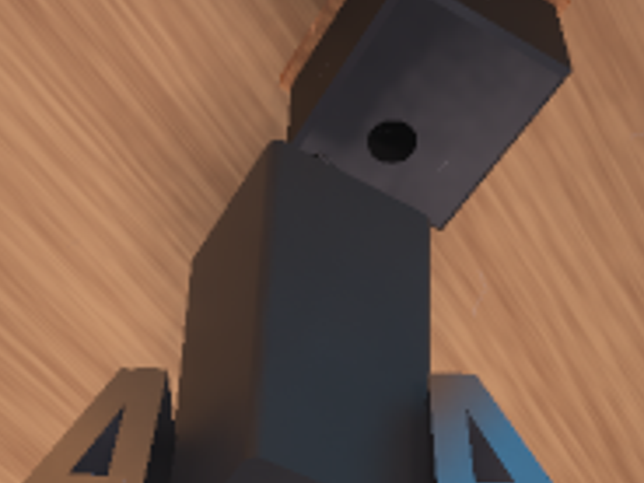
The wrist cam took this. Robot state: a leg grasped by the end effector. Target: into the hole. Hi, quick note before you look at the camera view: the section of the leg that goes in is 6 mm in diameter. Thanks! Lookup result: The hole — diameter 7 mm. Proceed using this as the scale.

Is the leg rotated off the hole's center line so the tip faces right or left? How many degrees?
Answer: 0 degrees
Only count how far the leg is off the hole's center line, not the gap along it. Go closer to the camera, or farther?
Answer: Farther.
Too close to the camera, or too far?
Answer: Too close.
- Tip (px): (312, 170)
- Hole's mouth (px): (392, 142)
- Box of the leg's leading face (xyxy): [290, 151, 335, 189]
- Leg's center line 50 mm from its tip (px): (297, 452)
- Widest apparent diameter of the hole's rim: 50 px
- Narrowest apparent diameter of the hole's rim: 43 px
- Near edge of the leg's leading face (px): (312, 151)
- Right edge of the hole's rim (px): (417, 142)
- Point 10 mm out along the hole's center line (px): (393, 182)
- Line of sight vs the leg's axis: 33 degrees
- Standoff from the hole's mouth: 14 mm
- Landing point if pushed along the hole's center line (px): (315, 114)
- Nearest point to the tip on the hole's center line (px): (394, 199)
